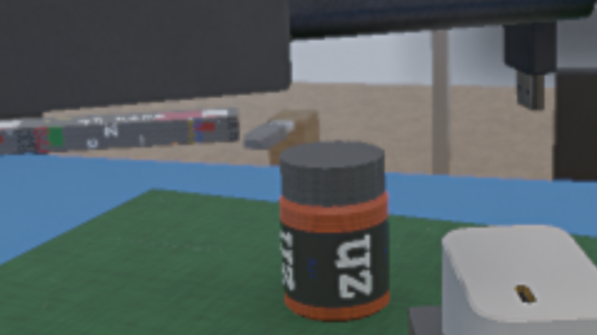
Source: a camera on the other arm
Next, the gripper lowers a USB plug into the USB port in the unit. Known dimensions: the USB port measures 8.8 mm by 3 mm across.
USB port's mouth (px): (525, 294)
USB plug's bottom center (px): (530, 107)
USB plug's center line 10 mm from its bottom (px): (529, 52)
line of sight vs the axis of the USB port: 67°
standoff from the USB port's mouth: 37 mm
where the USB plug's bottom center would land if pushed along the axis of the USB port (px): (525, 293)
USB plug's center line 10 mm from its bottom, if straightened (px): (531, 51)
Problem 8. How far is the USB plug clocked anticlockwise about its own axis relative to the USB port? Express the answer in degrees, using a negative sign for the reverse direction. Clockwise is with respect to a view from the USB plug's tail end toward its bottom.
+11
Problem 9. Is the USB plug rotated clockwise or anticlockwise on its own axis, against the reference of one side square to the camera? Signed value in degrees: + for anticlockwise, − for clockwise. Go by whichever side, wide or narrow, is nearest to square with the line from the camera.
+24
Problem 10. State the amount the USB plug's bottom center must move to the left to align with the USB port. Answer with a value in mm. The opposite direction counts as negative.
0
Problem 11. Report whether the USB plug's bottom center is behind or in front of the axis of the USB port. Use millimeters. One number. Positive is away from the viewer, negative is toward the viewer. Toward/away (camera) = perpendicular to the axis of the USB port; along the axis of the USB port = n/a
0
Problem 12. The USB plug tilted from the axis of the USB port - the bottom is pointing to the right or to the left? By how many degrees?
2° right
